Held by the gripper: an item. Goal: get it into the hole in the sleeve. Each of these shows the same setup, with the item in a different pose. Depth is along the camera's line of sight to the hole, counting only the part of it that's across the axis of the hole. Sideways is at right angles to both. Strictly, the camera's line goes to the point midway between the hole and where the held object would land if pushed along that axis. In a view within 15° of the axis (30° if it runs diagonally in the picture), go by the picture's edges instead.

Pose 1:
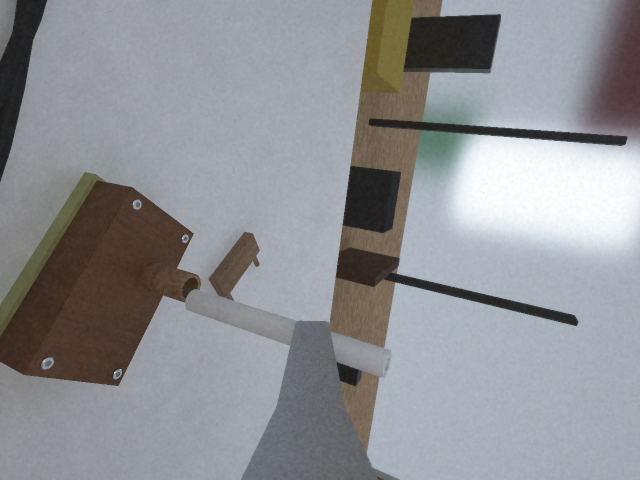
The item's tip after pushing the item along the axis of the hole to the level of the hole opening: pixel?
[179, 295]

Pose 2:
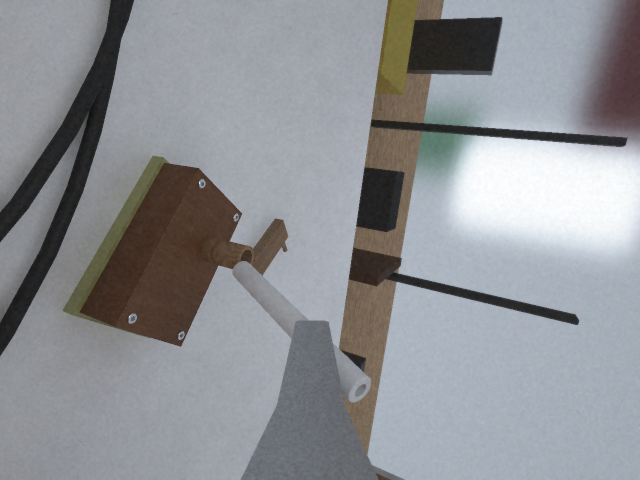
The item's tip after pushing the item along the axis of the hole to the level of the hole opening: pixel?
[232, 267]

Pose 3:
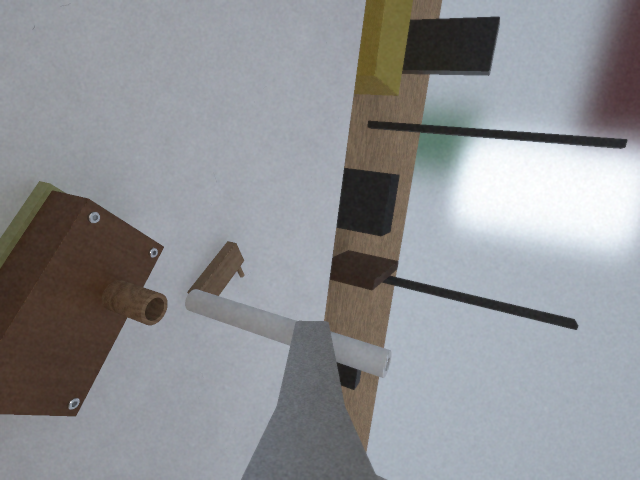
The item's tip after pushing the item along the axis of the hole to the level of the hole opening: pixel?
[178, 295]

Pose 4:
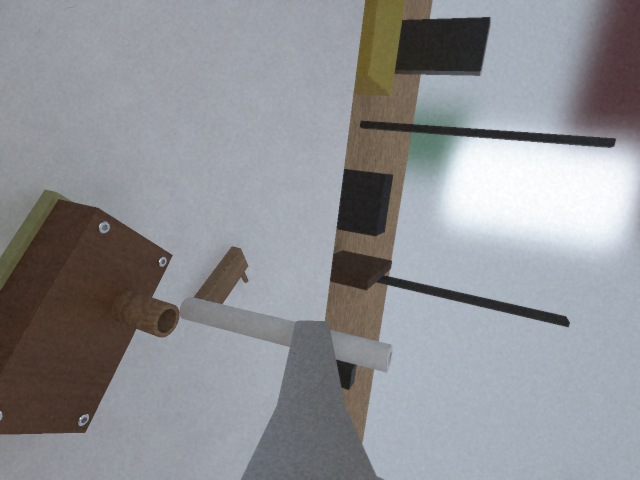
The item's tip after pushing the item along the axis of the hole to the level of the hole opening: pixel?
[186, 307]

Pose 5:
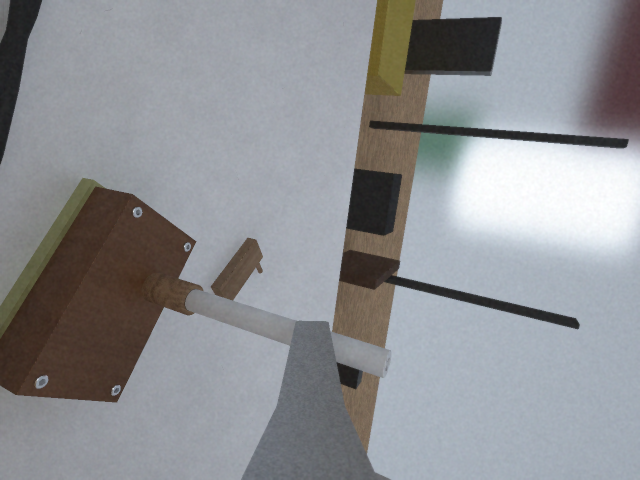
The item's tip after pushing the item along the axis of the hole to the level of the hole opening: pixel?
[193, 299]

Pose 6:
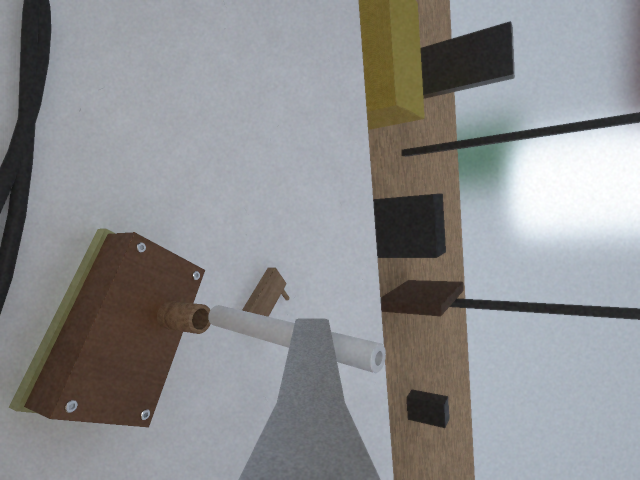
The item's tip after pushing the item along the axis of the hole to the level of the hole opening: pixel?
[208, 314]

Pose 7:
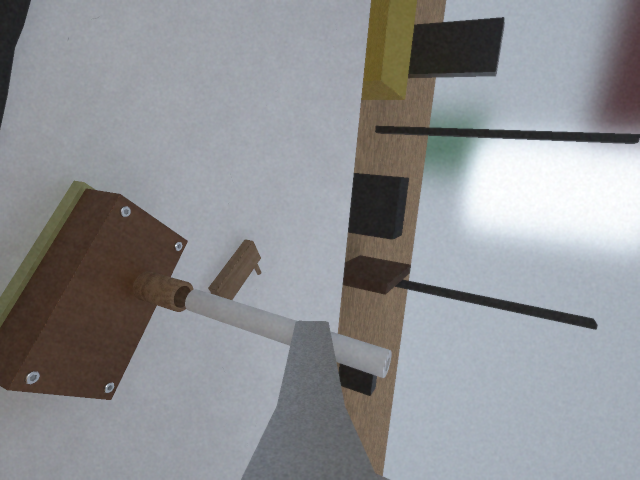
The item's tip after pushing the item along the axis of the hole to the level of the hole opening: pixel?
[182, 296]

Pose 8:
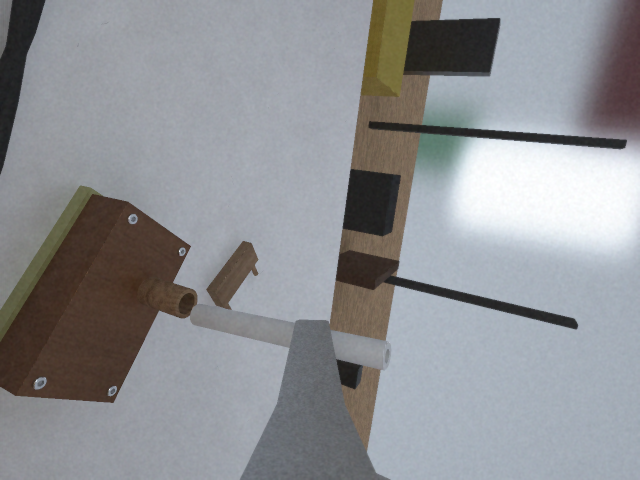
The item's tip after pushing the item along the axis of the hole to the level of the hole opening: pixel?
[187, 310]
